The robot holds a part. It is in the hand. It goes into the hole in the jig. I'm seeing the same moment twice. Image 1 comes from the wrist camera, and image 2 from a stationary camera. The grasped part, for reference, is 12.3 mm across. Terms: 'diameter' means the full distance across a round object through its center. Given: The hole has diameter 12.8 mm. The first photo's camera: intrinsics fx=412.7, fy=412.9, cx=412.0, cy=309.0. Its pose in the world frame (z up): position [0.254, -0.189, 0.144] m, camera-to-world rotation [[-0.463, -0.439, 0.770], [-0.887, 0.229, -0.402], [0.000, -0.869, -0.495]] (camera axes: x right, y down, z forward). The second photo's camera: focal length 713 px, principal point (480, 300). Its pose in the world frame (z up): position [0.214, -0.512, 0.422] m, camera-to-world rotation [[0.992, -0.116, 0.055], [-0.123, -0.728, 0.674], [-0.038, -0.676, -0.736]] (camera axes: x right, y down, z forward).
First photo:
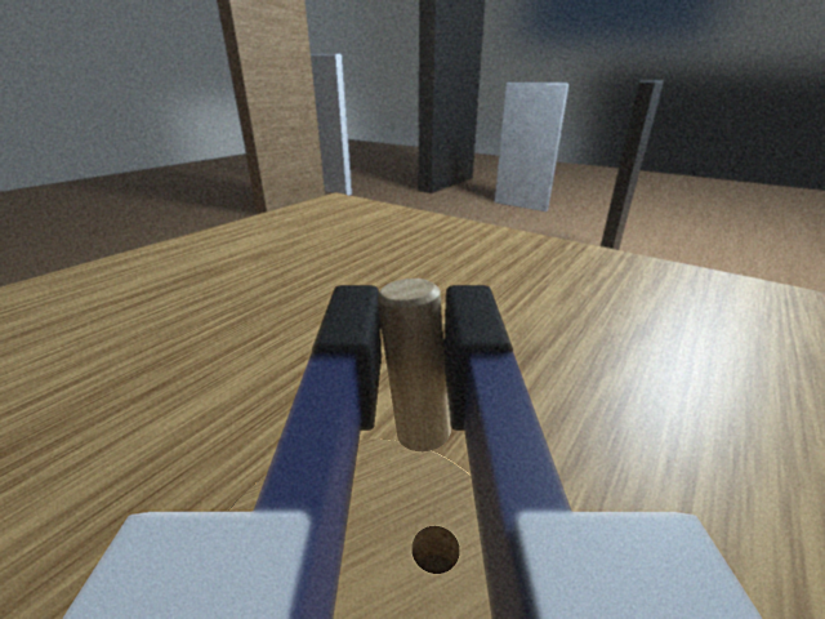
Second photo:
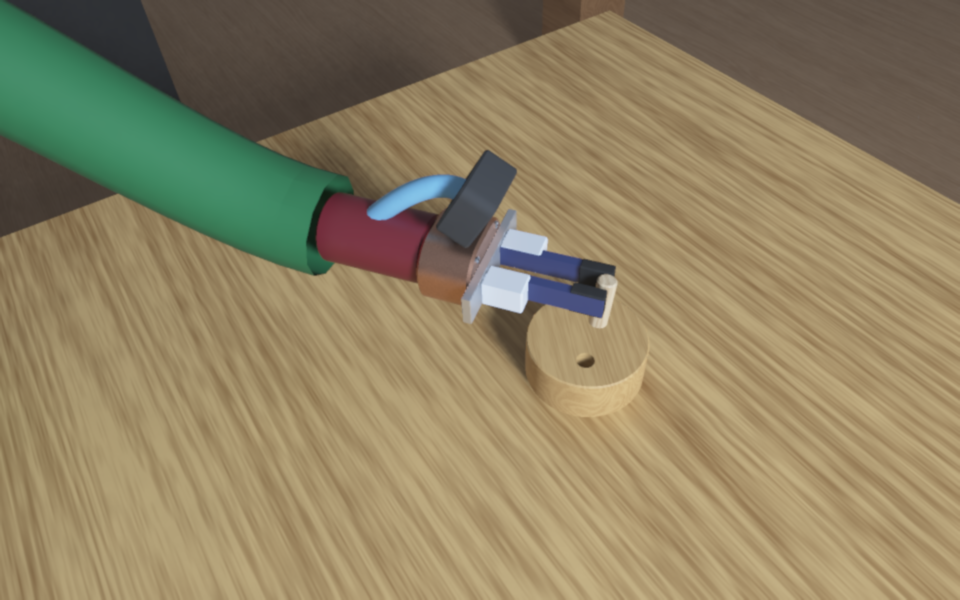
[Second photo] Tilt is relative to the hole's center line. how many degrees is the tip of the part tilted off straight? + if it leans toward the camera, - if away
+5°

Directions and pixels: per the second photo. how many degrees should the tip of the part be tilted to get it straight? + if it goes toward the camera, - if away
-5°

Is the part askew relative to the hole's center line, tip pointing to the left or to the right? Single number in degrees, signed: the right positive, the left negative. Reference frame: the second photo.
-5

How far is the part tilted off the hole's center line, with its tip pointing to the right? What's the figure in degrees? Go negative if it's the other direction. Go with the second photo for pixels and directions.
-5

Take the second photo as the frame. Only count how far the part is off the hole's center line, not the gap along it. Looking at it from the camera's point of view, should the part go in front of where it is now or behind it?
front

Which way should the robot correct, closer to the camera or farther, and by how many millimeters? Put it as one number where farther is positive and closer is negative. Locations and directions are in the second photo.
-2.7 mm
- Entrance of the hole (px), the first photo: (435, 548)
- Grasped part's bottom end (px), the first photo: (424, 434)
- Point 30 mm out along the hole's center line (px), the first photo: (439, 472)
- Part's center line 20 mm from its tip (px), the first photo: (415, 361)
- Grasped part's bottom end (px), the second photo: (597, 322)
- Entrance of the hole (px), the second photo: (585, 360)
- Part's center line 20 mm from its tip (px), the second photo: (603, 299)
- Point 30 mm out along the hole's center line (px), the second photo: (588, 332)
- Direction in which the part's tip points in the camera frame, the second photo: [-0.06, 0.72, 0.69]
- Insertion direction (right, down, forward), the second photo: [0.04, 0.68, 0.74]
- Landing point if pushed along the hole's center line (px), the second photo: (592, 358)
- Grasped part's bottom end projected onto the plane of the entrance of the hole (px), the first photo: (422, 532)
